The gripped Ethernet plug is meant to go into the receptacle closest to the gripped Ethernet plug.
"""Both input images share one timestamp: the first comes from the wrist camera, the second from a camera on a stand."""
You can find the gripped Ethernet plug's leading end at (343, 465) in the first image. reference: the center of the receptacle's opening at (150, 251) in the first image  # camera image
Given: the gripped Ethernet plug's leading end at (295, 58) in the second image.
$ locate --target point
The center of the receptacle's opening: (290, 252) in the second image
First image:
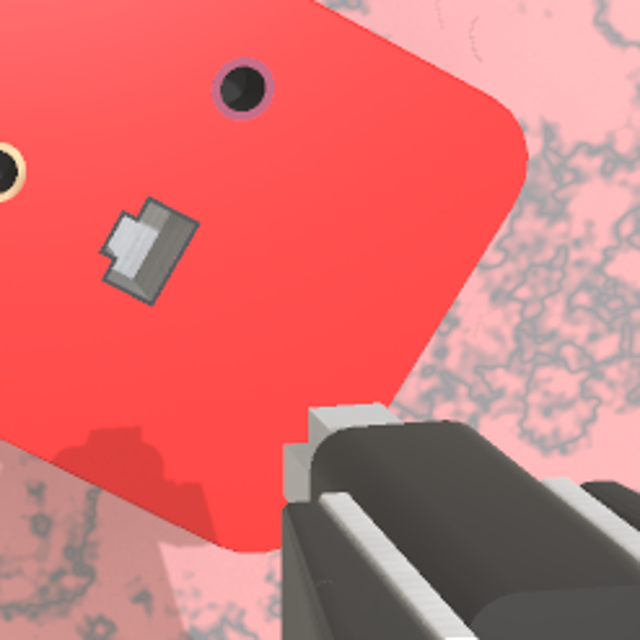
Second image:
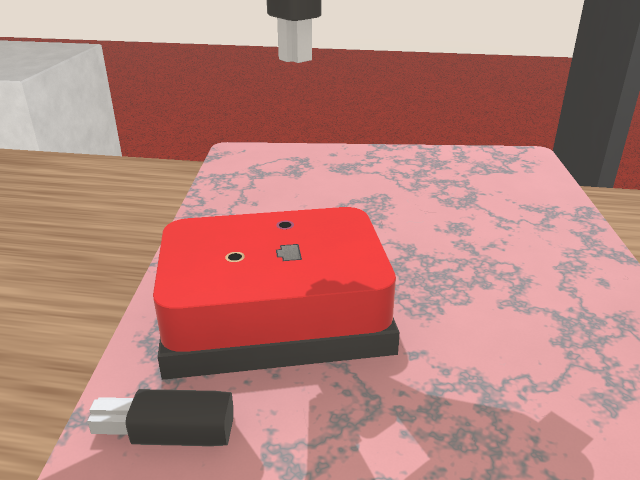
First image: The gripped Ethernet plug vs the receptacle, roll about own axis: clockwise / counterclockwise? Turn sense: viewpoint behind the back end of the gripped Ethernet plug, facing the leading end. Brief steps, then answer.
Across its leading end, its midline runs from (295, 468) to (391, 461)
Matched to the receptacle, that would run from (302, 444) to (383, 485)
So it's rolled about 31° counterclockwise
Final answer: Counterclockwise
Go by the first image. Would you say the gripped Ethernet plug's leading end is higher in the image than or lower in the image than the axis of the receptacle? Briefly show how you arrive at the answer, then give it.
Leading end at (343, 465), receptacle at (150, 251)
Gap along the axis ≈ 84.8 mm
Pushed straight in, it lands at (167, 276)
Its miss has a component of 25.1 px down in the image
Scale that way ≈ 7.07 px/mm
Offset = 25.1 / 7.07 = 3.6 mm
Final answer: Lower
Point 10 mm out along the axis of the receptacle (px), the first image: (164, 266)
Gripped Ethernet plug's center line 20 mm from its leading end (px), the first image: (414, 542)
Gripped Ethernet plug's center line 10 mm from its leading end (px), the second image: (294, 30)
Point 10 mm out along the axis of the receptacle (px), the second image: (290, 232)
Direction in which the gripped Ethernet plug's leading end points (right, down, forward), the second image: [0.00, 0.86, 0.51]
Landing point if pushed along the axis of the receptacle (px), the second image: (299, 254)
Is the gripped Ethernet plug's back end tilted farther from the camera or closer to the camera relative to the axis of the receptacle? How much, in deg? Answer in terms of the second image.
0 deg
